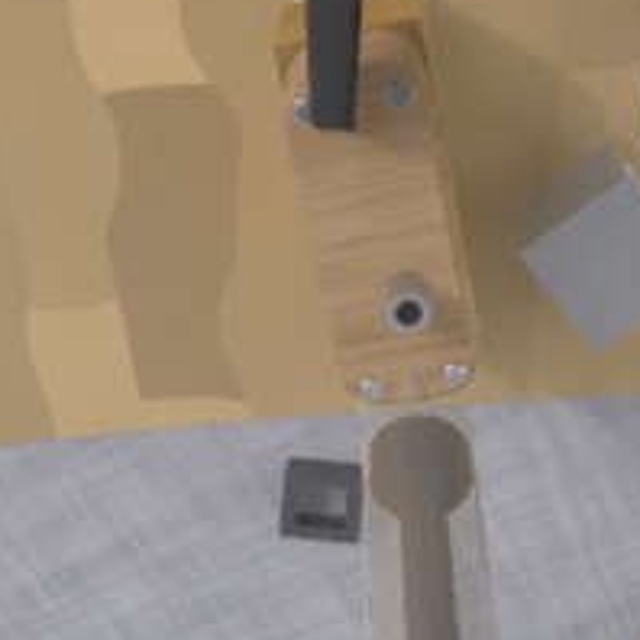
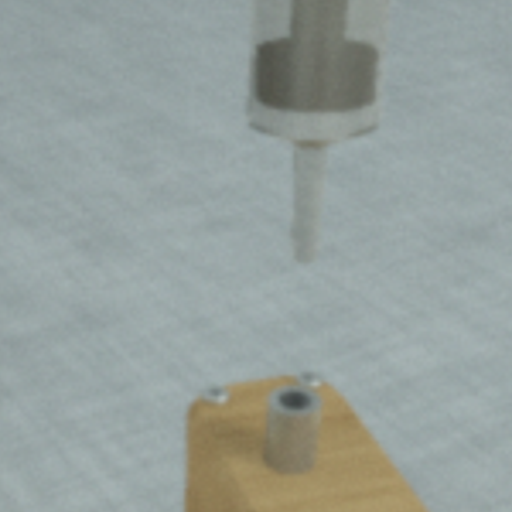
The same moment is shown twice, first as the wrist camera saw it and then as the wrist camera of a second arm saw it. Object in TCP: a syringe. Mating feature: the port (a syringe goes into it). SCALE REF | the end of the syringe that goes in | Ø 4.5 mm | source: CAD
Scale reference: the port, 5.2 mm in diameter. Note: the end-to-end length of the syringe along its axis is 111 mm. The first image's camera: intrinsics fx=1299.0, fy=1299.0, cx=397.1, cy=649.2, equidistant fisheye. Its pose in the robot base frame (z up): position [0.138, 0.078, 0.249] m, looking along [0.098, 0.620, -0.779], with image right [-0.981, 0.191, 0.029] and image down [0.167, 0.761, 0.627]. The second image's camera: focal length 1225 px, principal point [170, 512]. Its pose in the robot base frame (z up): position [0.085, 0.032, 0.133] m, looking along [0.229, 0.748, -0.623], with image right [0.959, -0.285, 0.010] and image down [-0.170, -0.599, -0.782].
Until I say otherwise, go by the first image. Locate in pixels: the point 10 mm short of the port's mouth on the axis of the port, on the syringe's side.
[410, 336]

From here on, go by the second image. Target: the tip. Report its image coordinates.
[304, 257]

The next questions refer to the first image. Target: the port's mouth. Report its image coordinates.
[408, 313]

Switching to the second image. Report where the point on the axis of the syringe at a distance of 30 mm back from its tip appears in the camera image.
[317, 34]

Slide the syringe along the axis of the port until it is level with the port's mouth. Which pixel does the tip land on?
[292, 392]

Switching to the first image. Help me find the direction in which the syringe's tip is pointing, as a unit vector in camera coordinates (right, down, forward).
[-0.03, -0.70, 0.71]

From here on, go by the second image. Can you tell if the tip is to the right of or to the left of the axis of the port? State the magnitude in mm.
Left, 0.4 mm

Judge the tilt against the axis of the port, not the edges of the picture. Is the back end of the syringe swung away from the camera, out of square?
Yes

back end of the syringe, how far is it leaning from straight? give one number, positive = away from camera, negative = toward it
+6°

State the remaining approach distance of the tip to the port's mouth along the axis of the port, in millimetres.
22.5 mm

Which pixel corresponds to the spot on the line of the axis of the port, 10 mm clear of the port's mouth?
[300, 342]

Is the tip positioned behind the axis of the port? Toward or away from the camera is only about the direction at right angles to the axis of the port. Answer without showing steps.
Yes

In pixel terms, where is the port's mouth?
[295, 400]

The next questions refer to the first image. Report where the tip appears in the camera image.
[413, 379]

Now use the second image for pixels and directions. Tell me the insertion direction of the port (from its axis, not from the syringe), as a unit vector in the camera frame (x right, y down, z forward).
[-0.01, 0.78, 0.62]

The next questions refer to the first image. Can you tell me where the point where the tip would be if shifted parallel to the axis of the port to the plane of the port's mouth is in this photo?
[408, 324]
